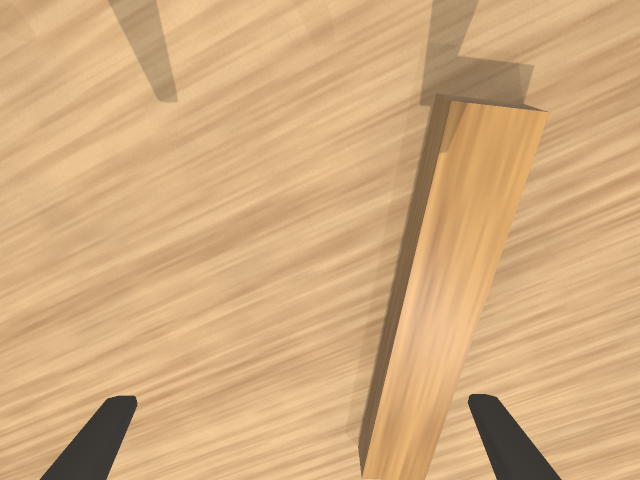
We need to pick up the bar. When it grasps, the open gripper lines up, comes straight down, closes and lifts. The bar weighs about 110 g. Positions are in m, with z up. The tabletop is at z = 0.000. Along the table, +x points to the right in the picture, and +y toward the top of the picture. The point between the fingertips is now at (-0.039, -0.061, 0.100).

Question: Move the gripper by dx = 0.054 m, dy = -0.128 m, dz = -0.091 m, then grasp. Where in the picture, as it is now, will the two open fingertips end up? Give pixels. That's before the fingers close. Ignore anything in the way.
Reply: (321, 436) and (474, 435)

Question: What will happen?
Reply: It's held firmly, and lifts cleanly.

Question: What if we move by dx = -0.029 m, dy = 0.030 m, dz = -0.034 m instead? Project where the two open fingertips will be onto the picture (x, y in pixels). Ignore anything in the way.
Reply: (66, 249) and (357, 250)

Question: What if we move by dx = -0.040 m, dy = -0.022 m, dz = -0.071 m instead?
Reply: (115, 316) and (323, 316)
